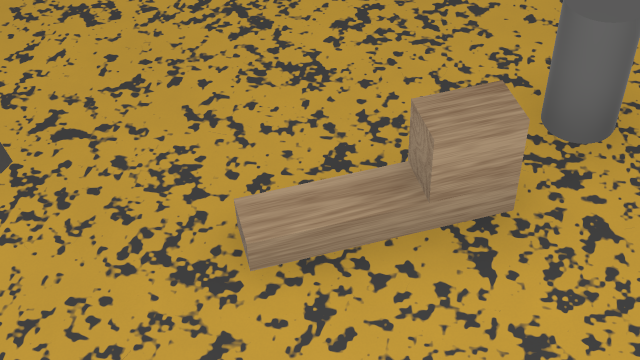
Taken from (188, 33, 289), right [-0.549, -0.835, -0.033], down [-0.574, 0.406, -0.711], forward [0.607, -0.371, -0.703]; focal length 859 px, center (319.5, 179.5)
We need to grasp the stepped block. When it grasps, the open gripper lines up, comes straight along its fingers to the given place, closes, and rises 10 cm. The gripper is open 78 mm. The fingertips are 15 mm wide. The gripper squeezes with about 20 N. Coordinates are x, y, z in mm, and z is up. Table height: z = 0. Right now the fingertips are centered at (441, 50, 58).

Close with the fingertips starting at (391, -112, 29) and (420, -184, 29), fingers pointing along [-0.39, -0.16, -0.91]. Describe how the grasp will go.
It slips out as the fingers close.
